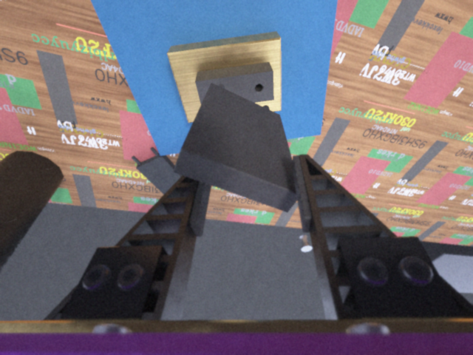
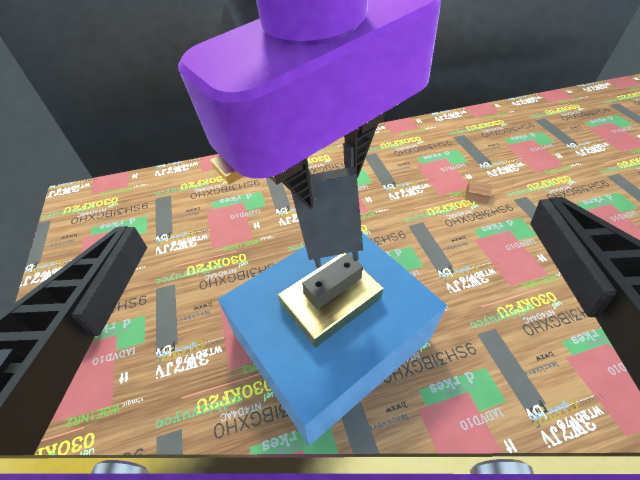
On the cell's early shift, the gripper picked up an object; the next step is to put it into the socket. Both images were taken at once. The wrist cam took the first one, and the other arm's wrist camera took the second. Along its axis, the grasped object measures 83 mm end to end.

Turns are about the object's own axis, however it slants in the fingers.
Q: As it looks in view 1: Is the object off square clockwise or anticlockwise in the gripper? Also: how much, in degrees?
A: 31° clockwise
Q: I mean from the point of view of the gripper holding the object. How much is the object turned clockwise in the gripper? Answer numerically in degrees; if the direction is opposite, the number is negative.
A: 31
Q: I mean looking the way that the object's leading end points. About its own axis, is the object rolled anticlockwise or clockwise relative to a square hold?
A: clockwise
